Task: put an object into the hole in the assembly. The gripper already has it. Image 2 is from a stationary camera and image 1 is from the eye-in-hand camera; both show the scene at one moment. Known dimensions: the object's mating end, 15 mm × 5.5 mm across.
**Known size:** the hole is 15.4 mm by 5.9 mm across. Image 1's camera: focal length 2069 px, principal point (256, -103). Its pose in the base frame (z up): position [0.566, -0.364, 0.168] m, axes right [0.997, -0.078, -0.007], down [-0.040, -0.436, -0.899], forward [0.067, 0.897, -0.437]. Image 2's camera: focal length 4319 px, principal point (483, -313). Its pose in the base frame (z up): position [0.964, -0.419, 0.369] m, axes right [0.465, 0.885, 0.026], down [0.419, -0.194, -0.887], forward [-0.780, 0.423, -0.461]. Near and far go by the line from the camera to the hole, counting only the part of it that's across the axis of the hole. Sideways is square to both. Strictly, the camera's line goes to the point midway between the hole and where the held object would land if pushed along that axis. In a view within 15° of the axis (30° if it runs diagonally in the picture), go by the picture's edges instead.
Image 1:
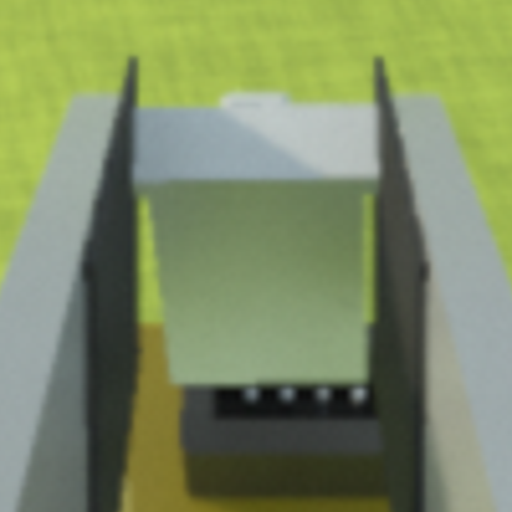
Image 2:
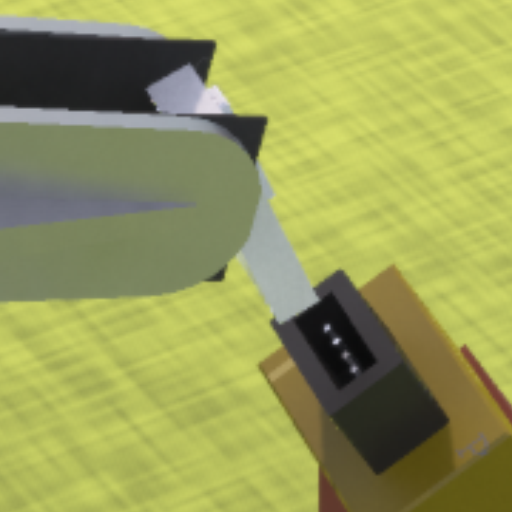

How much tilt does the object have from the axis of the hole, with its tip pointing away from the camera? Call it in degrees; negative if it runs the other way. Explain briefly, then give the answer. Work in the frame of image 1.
If it were straight, the object would be seen about 21° from end-on
It's seen about 29° from end-on
Its tail end leans 29 - 21 = 8° farther from the camera, so its tip points closer to the camera
So: -8

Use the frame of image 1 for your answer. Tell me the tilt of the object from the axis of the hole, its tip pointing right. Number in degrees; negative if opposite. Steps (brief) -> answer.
Tip at (268, 352)
20 mm back along its center line: (259, 212)
If it were straight, that would be at (267, 249)
The difference has a component of 8.2 px left
At about 14.12 px/mm, that's 8.2 / 14.12 = 0.6 mm
Its tail end leans asin(0.6 / 20) = 2° that way, so its tip points right
So: +2

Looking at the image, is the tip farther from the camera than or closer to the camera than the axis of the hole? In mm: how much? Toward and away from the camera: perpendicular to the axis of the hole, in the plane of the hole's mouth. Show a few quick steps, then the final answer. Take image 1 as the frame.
Image 1: tip at (268, 352), hole at (305, 386)
Image 2: tip at (278, 281), hole at (335, 340)
Let g be the gap along the axis, d the offset away from image 1's camera, and s the offset to the right in image 1
s ≈ -3.0 mm
In image 1 it looks 2.4 mm out along the axis: 0.34 g + 0.94 d + 0.02 s = 2.4
In image 2 it looks 9.8 mm out along the axis: 0.75 g - 0.05 d - 0.66 s = 9.8
Solving: g = 10.4 mm, d = -1.1 mm
So: 1.1 mm closer
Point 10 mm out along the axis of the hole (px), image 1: (306, 341)
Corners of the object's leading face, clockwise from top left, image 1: (173, 323), (362, 320), (364, 383), (171, 385)
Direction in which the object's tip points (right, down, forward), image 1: [0.03, 0.66, 0.75]
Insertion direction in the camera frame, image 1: [0.01, 0.55, 0.84]
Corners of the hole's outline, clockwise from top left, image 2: (292, 320), (331, 291), (378, 361), (338, 391)
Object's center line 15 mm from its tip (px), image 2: (233, 193)
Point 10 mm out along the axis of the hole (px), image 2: (296, 291)
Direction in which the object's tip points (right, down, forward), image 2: [0.34, 0.77, 0.54]
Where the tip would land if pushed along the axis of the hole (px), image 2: (319, 331)
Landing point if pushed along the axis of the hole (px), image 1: (268, 398)

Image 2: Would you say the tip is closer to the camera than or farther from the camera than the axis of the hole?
Farther

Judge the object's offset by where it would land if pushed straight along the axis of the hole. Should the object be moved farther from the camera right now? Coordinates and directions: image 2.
No

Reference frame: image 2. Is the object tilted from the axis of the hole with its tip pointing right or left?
Left

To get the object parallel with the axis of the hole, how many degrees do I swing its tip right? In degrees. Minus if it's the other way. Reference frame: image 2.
+9
